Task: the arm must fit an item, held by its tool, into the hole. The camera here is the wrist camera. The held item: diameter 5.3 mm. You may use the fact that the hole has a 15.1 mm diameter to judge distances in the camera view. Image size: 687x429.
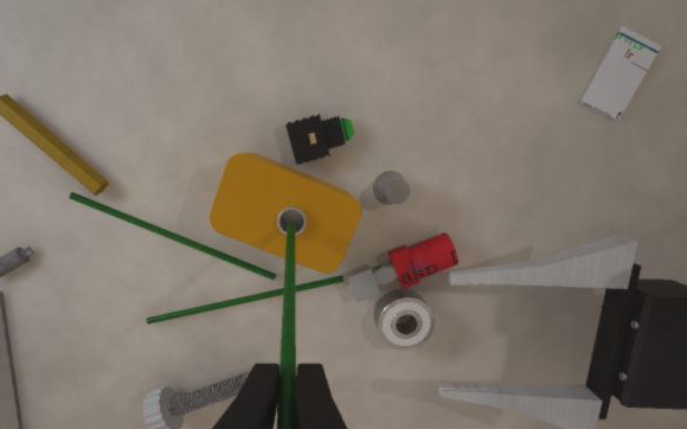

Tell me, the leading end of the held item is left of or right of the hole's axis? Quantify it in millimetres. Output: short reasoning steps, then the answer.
Leading end at (291, 227), hole at (291, 221)
Gap along the axis ≈ 8.6 mm
Pushed straight in, it lands at (291, 225)
Its miss has a component of 0.2 px left
Scale that way ≈ 1.6 px/mm
Offset = 0.2 / 1.6 = 0.1 mm
So: left, 0.1 mm
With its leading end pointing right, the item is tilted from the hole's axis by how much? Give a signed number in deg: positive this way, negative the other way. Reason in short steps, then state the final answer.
Leading end at (291, 227)
50 mm back along its center line: (290, 261)
If it were straight, that would be at (288, 245)
The difference has a component of 2.0 px right
At about 2.01 px/mm, that's 2.0 / 2.01 = 1.0 mm
Its tail end leans asin(1.0 / 50) = 1° that way, so its leading end points left
So: -1
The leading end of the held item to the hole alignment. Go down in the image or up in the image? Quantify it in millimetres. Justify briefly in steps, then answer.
Leading end at (291, 227), hole at (291, 221)
Gap along the axis ≈ 8.6 mm
Pushed straight in, it lands at (291, 225)
Its miss has a component of 3.1 px down in the image
Scale that way ≈ 1.59 px/mm
Offset = 3.1 / 1.59 = 1.9 mm
So: up, 1.9 mm
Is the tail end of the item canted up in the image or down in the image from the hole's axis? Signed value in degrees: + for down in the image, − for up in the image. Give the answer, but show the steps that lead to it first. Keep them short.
Leading end at (291, 227)
50 mm back along its center line: (290, 261)
If it were straight, that would be at (288, 245)
The difference has a component of 16.3 px down in the image
At about 1.96 px/mm, that's 16.3 / 1.96 = 8.3 mm
Its tail end leans asin(8.3 / 50) = 10° that way, so its leading end points up in the image
So: 10
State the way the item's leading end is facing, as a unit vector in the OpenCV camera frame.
[-0.03, -0.46, 0.89]
